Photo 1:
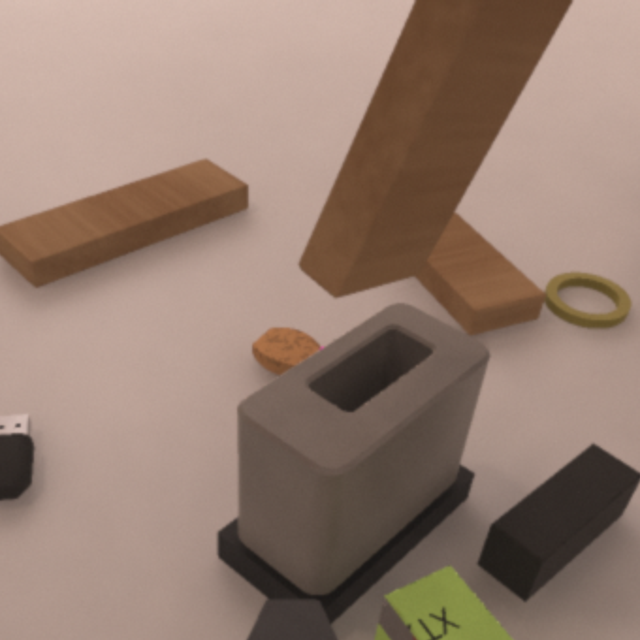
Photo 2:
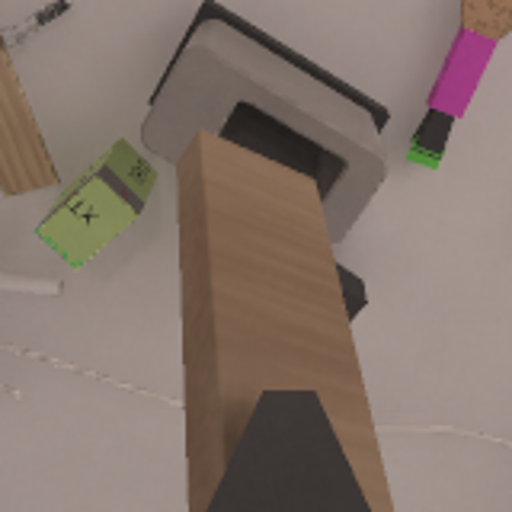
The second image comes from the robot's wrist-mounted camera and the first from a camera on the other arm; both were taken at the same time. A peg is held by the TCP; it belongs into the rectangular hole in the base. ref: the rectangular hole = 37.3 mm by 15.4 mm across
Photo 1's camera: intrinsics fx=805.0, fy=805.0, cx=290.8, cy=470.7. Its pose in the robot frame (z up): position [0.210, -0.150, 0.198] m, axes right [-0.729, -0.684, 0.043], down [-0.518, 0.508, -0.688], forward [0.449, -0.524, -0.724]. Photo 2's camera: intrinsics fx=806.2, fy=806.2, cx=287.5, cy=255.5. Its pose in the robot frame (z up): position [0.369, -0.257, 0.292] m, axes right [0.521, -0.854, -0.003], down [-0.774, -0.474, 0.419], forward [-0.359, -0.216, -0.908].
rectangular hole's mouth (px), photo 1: (372, 365)
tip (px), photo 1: (359, 273)
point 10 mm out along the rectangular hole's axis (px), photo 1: (377, 335)
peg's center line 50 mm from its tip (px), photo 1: (469, 57)
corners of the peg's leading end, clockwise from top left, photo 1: (300, 270), (381, 251), (413, 276), (334, 298)
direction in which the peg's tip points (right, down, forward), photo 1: [-0.37, 0.68, 0.63]
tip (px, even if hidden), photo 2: (247, 170)
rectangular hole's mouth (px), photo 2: (281, 153)
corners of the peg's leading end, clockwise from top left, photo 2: (200, 130), (310, 178), (289, 207), (180, 161)
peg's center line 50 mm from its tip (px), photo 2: (266, 312)
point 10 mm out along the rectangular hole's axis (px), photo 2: (280, 164)
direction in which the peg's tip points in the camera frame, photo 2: [-0.12, -0.68, 0.73]
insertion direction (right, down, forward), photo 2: [0.00, -0.42, 0.91]
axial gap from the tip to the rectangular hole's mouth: 32.7 mm
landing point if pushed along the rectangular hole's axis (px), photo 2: (252, 134)
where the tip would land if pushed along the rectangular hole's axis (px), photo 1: (346, 381)
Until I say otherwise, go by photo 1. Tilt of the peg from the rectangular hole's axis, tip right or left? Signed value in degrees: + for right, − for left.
-18
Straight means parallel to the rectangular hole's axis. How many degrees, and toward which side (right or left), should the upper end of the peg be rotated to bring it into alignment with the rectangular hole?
18° to the left
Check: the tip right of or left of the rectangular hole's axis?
left
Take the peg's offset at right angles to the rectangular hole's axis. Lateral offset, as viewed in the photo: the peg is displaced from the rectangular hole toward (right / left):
Left
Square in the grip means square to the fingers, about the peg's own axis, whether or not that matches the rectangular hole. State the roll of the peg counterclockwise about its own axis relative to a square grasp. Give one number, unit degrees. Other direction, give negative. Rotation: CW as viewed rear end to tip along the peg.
-30
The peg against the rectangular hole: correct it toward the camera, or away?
away
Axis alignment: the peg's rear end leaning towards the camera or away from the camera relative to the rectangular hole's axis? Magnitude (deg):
away, 6°
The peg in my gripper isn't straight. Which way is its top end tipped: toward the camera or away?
Away from the camera.
